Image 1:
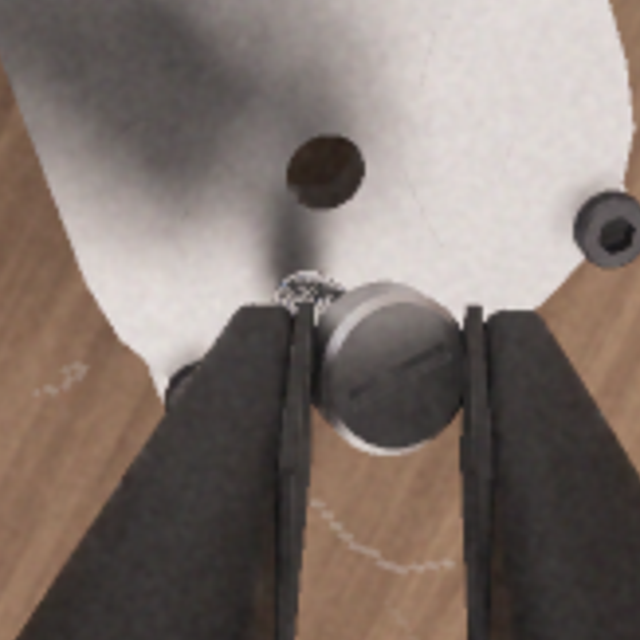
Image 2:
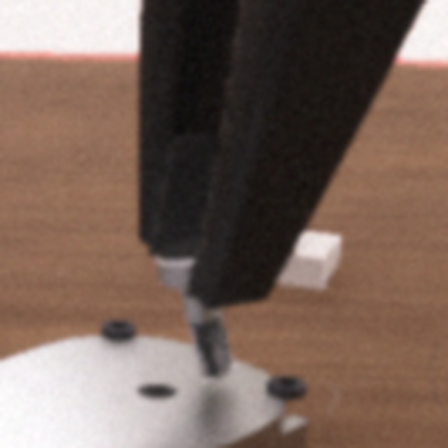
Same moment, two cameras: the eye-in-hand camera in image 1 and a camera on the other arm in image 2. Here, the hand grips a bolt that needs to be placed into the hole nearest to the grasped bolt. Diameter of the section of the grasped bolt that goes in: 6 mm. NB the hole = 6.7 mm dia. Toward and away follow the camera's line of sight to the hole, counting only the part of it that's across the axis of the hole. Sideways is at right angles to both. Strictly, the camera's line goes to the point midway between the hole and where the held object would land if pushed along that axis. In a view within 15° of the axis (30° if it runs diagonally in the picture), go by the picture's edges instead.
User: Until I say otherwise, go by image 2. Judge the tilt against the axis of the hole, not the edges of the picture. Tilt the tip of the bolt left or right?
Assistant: Left
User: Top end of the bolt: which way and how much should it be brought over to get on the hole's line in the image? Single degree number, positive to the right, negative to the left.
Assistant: 14.7°
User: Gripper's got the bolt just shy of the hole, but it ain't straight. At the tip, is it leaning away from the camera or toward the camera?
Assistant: Away
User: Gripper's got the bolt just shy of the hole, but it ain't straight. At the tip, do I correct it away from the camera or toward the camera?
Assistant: Toward
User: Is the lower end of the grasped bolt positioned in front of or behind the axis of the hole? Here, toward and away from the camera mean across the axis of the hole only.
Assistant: Behind
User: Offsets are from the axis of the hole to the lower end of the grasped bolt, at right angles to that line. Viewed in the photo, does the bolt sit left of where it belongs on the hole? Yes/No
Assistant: No
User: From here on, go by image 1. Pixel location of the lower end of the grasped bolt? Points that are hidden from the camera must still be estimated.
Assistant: (305, 305)
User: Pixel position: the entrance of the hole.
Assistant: (326, 172)
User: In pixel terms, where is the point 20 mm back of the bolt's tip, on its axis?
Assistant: (388, 367)
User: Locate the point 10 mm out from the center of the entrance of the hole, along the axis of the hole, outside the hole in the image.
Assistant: (354, 225)
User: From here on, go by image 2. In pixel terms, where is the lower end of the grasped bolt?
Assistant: (217, 372)
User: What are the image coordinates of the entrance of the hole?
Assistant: (156, 391)
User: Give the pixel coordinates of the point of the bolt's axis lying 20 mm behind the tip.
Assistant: (191, 261)
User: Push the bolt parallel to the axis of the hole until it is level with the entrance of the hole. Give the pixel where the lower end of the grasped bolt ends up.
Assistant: (216, 384)
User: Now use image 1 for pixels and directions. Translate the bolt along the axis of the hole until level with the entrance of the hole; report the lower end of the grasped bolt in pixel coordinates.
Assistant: (300, 293)
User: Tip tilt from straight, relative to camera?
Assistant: 10.6° away from the camera.
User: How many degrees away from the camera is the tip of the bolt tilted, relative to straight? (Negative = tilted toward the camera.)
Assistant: 10.6°
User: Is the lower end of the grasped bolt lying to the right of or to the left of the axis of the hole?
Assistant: Left
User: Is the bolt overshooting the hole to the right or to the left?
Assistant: left
